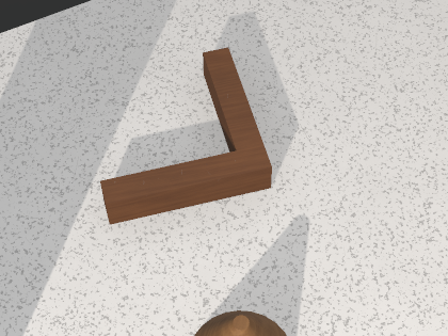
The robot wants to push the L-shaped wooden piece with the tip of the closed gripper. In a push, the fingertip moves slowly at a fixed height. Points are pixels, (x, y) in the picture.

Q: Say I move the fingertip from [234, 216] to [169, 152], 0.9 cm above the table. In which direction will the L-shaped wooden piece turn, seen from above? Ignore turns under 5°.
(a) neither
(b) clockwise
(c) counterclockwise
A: b
